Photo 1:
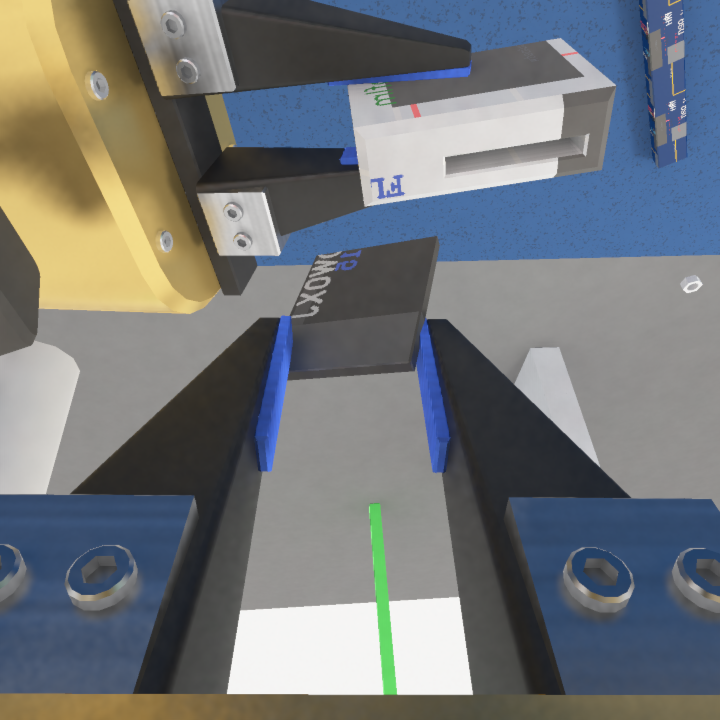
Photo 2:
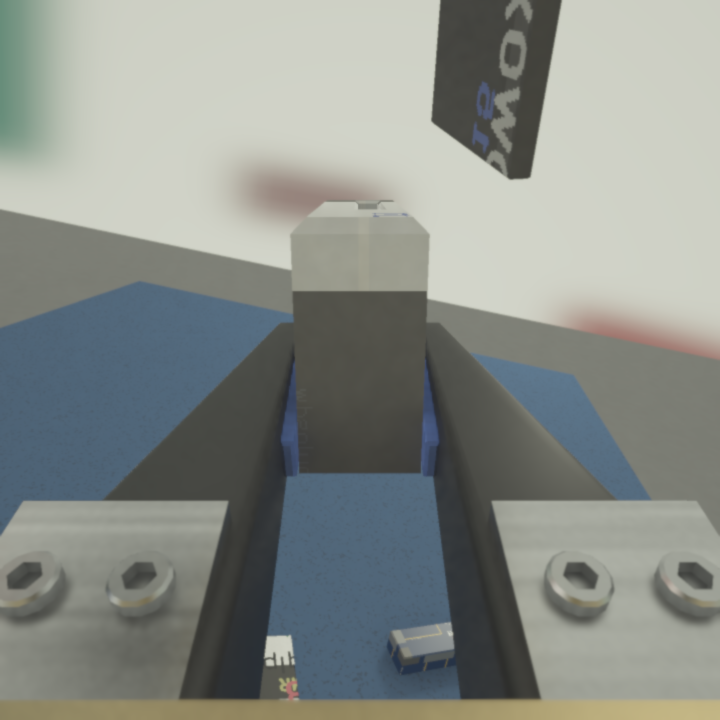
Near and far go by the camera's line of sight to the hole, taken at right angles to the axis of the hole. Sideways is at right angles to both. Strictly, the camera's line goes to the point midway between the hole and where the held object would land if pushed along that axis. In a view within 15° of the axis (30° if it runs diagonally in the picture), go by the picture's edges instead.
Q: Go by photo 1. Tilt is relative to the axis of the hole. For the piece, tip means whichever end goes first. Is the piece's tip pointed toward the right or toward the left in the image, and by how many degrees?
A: Toward the right, 16°
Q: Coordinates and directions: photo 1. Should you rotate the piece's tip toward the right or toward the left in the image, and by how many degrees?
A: Toward the left, 16°
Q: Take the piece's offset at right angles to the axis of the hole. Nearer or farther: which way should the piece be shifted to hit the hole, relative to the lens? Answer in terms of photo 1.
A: Nearer
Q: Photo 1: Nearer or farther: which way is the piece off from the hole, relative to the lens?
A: Farther
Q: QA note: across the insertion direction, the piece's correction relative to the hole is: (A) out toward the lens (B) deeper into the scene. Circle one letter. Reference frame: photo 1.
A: A
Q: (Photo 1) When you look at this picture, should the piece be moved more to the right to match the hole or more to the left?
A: right
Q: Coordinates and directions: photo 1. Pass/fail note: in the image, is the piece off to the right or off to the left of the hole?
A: Off to the left
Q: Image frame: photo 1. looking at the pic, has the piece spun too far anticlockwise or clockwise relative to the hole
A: anticlockwise
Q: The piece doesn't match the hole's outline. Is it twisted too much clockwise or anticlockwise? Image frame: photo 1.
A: anticlockwise
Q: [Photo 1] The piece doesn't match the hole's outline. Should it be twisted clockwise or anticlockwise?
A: clockwise
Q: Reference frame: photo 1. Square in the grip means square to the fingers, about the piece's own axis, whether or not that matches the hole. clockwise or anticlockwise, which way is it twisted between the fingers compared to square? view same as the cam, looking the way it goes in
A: anticlockwise
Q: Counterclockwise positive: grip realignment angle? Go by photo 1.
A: -19°
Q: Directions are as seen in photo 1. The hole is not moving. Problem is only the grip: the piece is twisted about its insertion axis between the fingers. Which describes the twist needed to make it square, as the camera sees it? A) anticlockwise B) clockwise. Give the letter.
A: B
